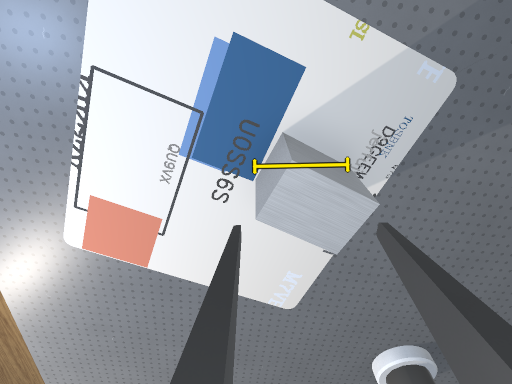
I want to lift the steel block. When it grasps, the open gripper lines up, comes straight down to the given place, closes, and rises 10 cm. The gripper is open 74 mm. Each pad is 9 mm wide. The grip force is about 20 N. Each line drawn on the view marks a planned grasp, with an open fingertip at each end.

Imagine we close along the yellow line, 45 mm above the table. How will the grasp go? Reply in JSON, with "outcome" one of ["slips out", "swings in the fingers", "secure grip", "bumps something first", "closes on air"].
{"outcome": "slips out"}
